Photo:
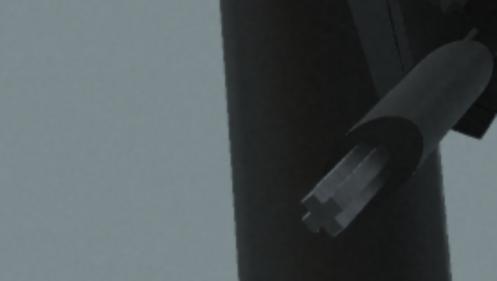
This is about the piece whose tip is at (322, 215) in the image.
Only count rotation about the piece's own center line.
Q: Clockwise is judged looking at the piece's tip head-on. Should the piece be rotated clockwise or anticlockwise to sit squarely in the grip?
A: anticlockwise

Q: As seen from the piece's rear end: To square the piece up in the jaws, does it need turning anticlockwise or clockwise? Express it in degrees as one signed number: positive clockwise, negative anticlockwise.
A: 17
